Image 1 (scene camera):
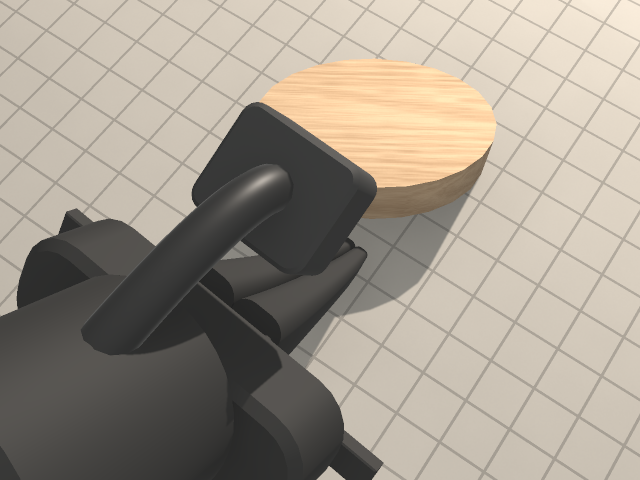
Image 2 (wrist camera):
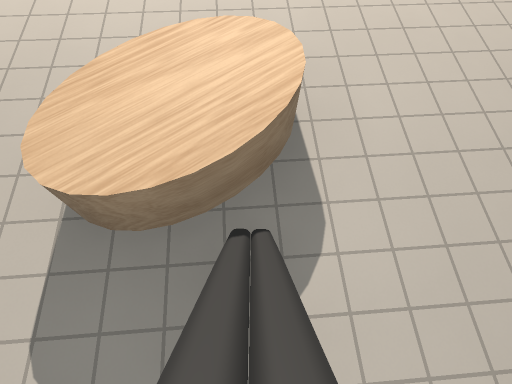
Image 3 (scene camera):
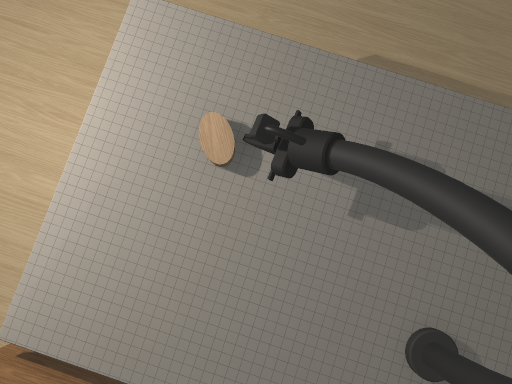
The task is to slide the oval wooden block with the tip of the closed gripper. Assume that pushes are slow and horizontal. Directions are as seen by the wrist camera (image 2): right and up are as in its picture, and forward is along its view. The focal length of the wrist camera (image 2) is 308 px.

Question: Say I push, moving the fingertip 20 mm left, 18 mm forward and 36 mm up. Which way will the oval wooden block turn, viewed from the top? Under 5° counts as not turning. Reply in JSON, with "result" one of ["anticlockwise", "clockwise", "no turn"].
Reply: {"result": "no turn"}
